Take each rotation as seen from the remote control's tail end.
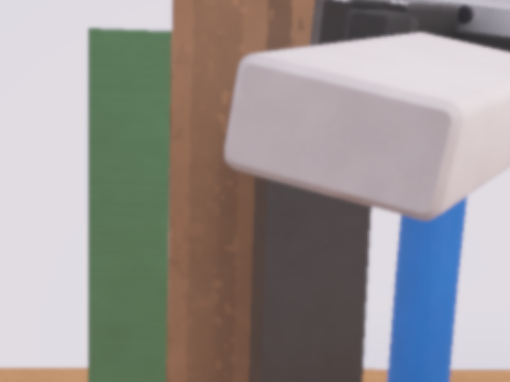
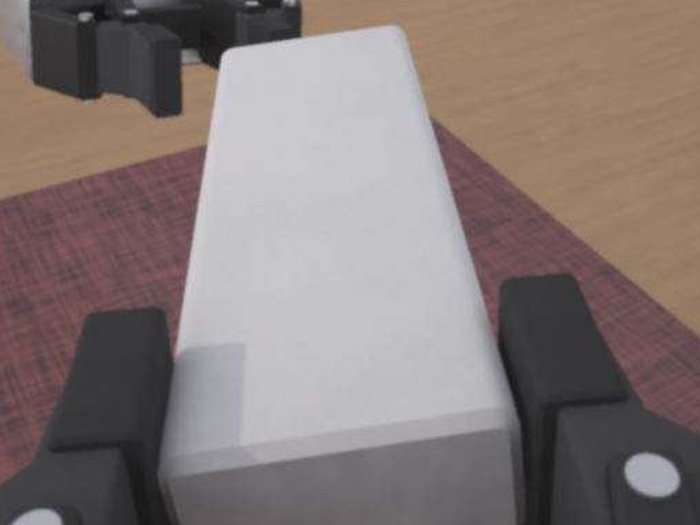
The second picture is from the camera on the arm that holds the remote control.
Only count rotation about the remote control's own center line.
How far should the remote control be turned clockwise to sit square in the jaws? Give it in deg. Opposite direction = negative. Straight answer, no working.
5

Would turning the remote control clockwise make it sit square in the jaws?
Yes
